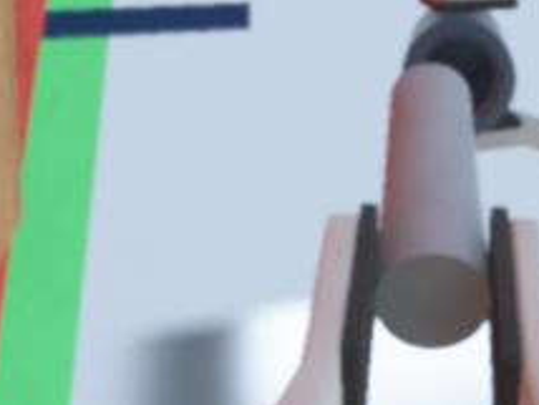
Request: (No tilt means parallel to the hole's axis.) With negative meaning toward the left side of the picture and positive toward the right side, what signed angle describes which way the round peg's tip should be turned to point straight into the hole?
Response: +2°
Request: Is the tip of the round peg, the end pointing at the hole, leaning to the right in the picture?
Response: No
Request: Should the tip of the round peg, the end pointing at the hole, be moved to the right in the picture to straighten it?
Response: Yes
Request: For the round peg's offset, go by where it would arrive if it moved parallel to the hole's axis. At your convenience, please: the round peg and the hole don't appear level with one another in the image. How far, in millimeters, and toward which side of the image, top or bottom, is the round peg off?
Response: Toward the bottom, 1 mm
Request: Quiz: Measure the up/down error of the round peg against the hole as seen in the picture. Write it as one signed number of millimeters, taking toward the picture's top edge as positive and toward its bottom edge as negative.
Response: -1 mm
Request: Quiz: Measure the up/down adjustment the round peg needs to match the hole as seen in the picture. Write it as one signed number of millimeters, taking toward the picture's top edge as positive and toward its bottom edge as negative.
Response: +1 mm
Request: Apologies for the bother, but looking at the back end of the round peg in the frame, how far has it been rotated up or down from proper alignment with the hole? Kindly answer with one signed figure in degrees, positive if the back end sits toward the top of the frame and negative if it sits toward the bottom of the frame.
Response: -19°
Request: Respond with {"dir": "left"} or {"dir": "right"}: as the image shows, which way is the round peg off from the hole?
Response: {"dir": "left"}
